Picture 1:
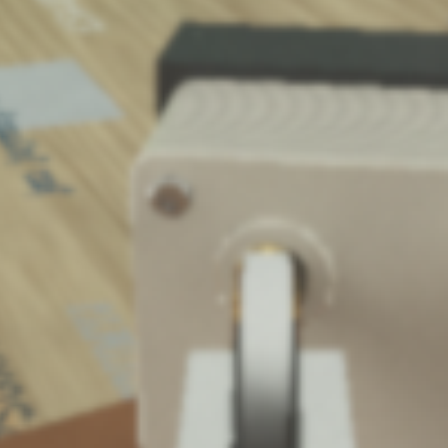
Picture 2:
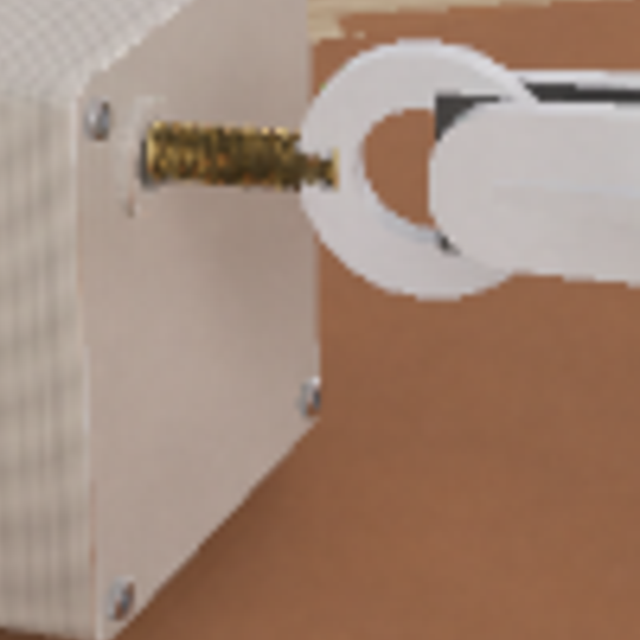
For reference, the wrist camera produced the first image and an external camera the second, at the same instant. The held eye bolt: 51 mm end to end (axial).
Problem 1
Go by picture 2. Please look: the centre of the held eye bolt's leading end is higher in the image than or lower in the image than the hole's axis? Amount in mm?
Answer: 0.9 mm higher
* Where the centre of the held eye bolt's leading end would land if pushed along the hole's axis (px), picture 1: (267,269)
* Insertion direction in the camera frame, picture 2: [-0.90, -0.08, 0.44]
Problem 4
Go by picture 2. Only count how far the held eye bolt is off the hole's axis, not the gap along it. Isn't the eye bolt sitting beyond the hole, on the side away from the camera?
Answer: No
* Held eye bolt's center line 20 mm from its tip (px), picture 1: (266,342)
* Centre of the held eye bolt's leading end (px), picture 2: (155,150)
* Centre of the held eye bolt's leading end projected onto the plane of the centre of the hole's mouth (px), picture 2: (151,150)
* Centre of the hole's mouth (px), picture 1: (273,279)
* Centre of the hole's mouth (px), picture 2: (154,157)
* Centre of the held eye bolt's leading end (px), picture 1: (266,271)
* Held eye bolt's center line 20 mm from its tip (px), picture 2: (309,161)
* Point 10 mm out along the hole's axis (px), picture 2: (226,167)
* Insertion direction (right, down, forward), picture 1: [0.14, -0.48, 0.86]
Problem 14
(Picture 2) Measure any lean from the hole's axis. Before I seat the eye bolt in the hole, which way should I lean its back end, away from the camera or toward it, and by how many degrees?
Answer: Toward the camera, by 7 degrees.
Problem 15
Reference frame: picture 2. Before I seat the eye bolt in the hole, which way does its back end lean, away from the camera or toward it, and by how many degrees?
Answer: Away from the camera, by 7 degrees.
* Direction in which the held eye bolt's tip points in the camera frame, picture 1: [0.01, -0.48, 0.88]
